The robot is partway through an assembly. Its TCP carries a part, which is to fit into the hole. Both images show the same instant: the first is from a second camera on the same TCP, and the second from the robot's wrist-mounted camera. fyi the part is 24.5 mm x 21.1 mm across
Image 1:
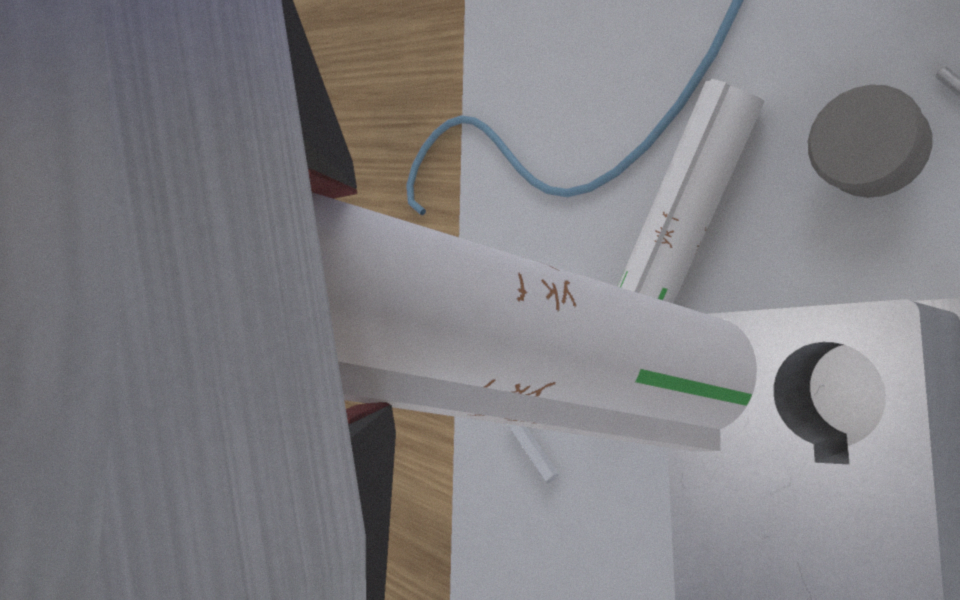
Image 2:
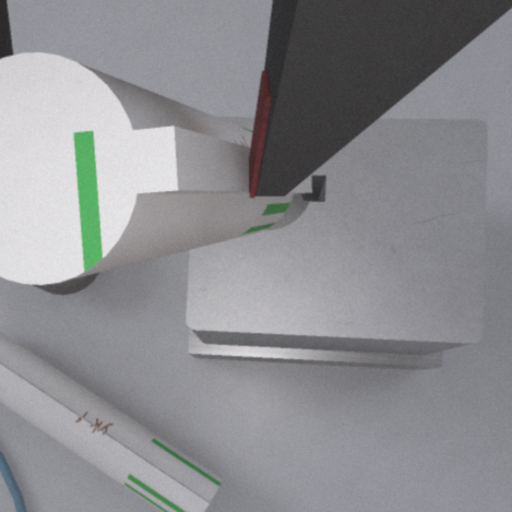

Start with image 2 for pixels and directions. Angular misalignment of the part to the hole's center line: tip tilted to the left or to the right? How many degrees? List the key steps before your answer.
Tip at (243, 183)
50 mm back along its center line: (177, 180)
If it were straight, that would be at (241, 93)
The difference has a component of 65.4 px to the left
At about 6.77 px/mm, that's 65.4 / 6.77 = 9.7 mm
Its back end leans asin(9.7 / 50) = 11° that way, so its tip points to the right
Final answer: Right, 11°

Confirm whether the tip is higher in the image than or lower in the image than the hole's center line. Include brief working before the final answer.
Tip at (243, 183), hole at (267, 187)
Gap along the axis ≈ 39.0 mm
Pushed straight in, it lands at (244, 224)
Its miss has a component of 36.3 px toward the bottom of the picture
Scale that way ≈ 3.82 px/mm
Offset = 36.3 / 3.82 = 9.5 mm
Final answer: Lower

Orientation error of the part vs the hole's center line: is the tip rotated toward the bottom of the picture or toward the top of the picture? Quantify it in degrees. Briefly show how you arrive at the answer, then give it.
Tip at (243, 183)
50 mm back along its center line: (177, 180)
If it were straight, that would be at (241, 93)
The difference has a component of 78.6 px toward the bottom of the picture
At about 6.58 px/mm, that's 78.6 / 6.58 = 11.9 mm
Its back end leans asin(11.9 / 50) = 14° that way, so its tip points toward the top of the picture
Final answer: Up, 14°

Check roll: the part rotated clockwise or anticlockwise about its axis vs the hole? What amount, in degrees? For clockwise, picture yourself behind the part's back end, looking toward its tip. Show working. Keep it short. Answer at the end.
Across its tip, its midline runs from (241, 132) to (246, 234)
Matched to the hole, that would run from (244, 132) to (242, 234)
So it's rolled about 4° anticlockwise
Final answer: Anticlockwise, 4°

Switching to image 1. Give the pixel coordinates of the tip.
(706, 374)

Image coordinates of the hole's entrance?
(826, 394)

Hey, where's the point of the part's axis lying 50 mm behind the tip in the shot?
(485, 321)

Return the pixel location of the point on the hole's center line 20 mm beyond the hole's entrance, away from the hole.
(797, 398)

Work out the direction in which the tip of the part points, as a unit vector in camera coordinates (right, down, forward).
[0.81, 0.21, 0.54]

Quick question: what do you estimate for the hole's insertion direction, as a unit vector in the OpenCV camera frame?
[0.65, 0.06, 0.76]

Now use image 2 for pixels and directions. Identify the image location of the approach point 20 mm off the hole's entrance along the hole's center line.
(269, 164)

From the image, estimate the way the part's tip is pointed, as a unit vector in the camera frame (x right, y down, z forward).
[0.32, -0.16, 0.93]

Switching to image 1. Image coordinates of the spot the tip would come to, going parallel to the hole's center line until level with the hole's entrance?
(778, 370)
